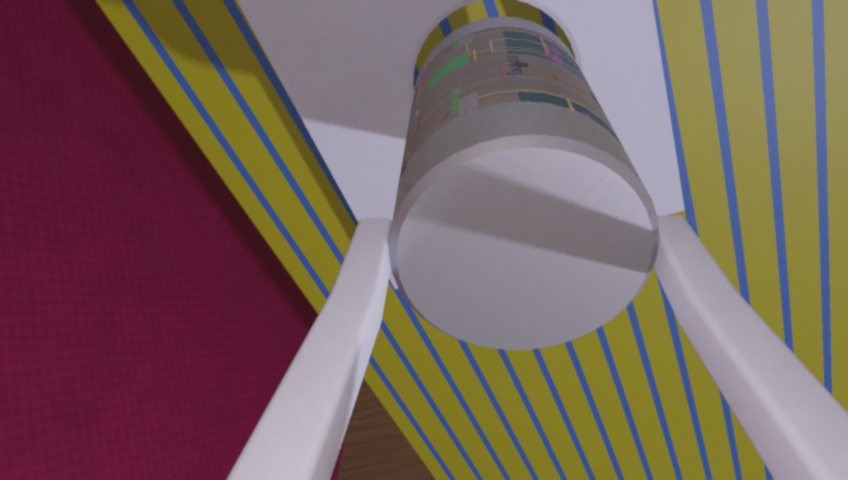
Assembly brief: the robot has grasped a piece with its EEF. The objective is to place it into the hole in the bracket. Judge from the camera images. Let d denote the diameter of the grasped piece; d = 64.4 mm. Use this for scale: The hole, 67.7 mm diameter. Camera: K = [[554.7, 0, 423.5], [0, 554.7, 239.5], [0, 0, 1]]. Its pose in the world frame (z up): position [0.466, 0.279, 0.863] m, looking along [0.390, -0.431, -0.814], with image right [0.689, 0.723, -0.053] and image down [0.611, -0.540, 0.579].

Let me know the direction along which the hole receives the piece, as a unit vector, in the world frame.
[0.00, 0.00, -1.00]

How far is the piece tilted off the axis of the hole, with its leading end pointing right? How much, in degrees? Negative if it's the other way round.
0

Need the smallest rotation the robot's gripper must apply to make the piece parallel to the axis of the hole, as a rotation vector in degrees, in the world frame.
[0, 0, 0]

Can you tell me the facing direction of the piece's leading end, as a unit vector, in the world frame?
[-0.01, 0.00, -1.00]
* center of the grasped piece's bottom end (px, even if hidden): (496,102)
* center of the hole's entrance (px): (494,85)
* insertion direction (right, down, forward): [0.05, -0.58, 0.81]
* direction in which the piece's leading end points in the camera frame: [0.05, -0.58, 0.81]
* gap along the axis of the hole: 18.8 mm
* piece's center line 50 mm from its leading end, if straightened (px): (505,162)
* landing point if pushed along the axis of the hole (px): (494,85)
